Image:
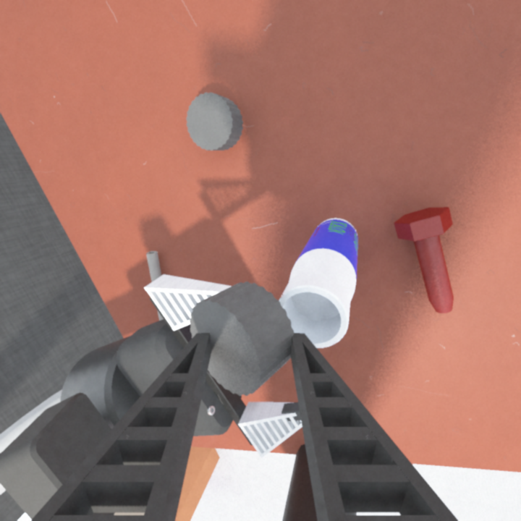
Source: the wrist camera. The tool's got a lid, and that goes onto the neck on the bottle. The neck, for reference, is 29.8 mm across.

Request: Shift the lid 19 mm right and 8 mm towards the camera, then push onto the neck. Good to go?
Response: Not yet. Tilt the lid's rear end 20° right and 7° towards the camera, pivoting on its leading end. Then make that move, and guide it straight on.
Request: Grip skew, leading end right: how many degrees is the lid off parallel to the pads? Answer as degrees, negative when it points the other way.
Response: 41
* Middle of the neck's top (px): [310, 318]
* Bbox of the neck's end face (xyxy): [277, 287, 346, 347]
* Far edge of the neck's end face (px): [297, 343]
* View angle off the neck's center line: 34°
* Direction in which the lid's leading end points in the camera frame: [0.66, -0.28, 0.70]
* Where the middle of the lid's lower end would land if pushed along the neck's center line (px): [263, 313]
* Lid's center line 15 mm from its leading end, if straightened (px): [242, 347]
